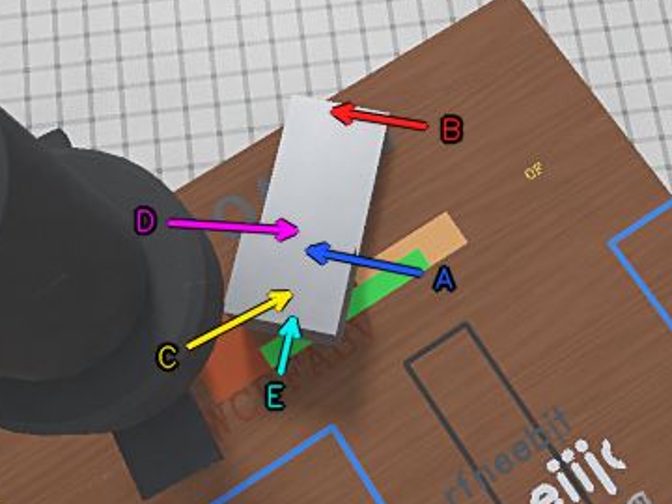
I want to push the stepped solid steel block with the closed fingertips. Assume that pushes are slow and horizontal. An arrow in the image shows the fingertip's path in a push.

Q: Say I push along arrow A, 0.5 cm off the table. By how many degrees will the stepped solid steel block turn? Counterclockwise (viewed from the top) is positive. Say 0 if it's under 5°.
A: 0
